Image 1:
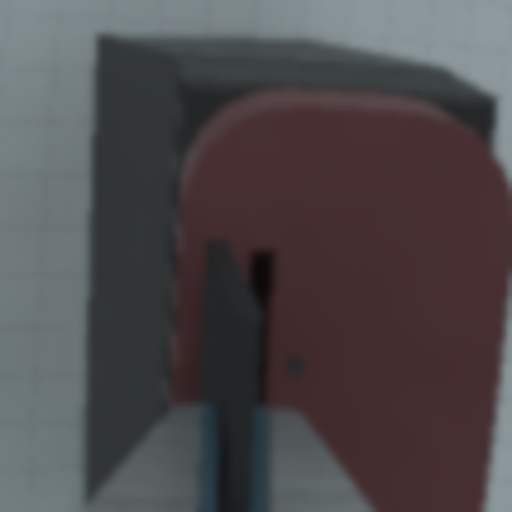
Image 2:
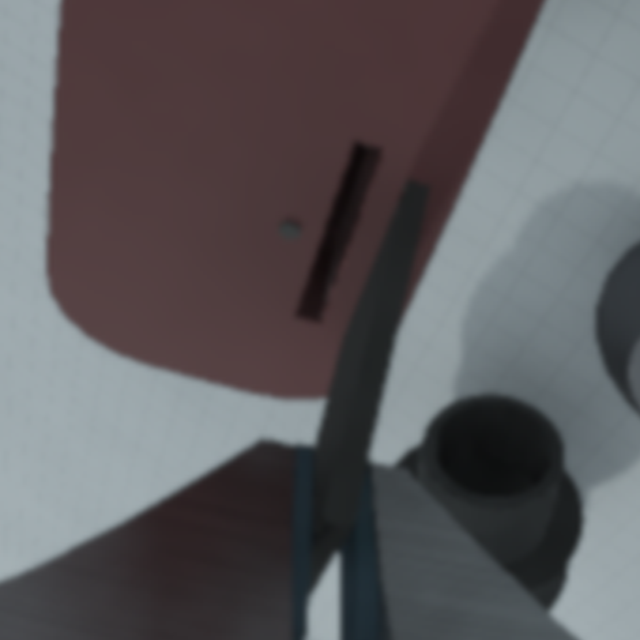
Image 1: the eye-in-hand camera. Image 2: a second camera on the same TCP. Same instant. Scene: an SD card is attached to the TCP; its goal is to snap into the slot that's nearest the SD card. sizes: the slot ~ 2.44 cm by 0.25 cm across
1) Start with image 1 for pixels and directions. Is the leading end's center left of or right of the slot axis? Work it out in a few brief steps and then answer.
Leading end at (211, 351), slot at (255, 363)
Gap along the axis ≈ 0.5 mm
Pushed straight in, it lands at (211, 350)
Its miss has a component of 42.5 px left
Scale that way ≈ 9.46 px/mm
Offset = 42.5 / 9.46 = 4.5 mm
=> left
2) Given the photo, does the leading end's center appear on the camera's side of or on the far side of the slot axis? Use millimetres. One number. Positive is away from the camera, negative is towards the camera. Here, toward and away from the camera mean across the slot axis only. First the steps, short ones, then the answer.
Image 1: leading end at (211, 351), slot at (255, 363)
Image 2: leading end at (383, 267), slot at (336, 241)
Let g be the gap along the axis, d the offset away from image 1's camera, and s the offset to the right in image 1
s ≈ -4.5 mm
In image 1 it looks -2.1 mm out along the axis: 0.3 g + 0.95 d + 0.05 s = -2.1
In image 2 it looks 1.5 mm out along the axis: 0.74 g - 0.67 d + 0.06 s = 1.5
Solving: g = 0.5 mm, d = -2.1 mm
=> -2.1
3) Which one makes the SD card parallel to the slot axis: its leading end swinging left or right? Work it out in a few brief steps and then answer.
Leading end at (211, 351)
30 mm back along its center line: (239, 446)
If it were straight, that would be at (219, 453)
The difference has a component of 21.0 px right
At about 11.77 px/mm, that's 21.0 / 11.77 = 1.8 mm
Its tail end leans asin(1.8 / 30) = 3° that way, so its leading end points left
=> right
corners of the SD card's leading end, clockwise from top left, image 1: (206, 239), (227, 239), (215, 459), (196, 458)
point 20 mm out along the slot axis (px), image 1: (267, 427)
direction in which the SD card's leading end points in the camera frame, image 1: [-0.09, -0.30, 0.95]
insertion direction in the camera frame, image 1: [-0.03, -0.32, 0.95]
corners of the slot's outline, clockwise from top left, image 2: (354, 142), (383, 150), (320, 323), (296, 317)
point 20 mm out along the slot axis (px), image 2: (297, 427)
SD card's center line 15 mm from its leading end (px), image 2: (349, 403)
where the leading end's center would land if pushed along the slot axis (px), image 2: (383, 263)
